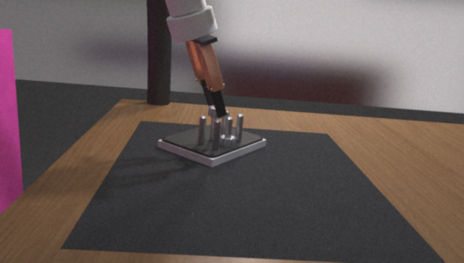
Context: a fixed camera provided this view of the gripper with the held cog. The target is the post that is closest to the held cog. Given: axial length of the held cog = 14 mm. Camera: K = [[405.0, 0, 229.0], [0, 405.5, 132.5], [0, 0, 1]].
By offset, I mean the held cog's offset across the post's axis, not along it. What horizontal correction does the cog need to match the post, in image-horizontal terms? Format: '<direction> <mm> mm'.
right 3 mm
